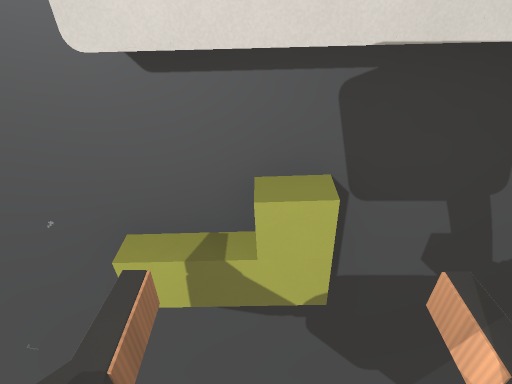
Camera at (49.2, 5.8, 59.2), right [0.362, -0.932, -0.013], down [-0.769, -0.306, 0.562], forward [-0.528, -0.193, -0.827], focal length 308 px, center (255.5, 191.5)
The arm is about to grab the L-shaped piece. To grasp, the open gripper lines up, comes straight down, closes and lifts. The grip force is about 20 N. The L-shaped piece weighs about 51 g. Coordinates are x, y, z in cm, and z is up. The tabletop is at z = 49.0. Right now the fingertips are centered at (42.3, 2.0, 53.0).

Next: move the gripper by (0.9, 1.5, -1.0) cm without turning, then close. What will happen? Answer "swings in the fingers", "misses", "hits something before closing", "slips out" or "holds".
misses

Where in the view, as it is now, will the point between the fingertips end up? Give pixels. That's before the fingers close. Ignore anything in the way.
(257, 232)

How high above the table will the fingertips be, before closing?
3.0 cm
